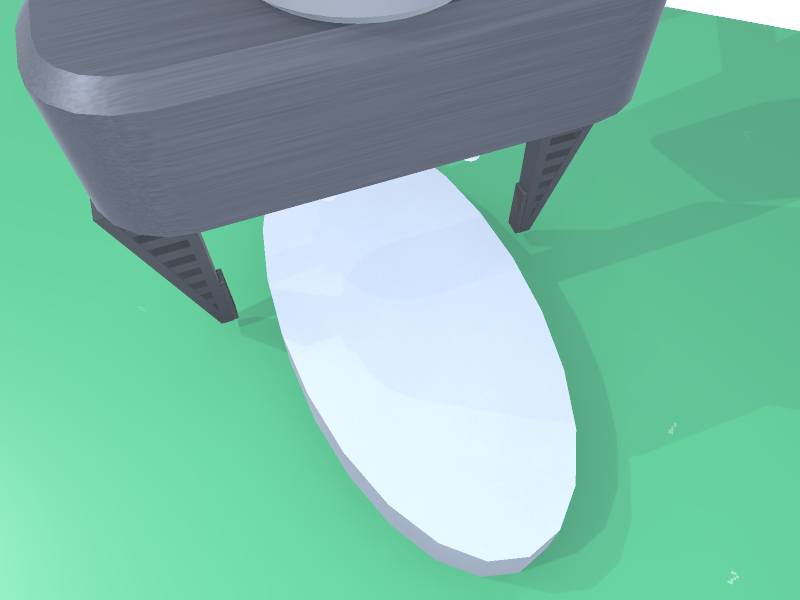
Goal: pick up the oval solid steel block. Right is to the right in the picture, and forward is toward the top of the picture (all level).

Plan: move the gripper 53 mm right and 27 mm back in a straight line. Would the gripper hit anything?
Yes
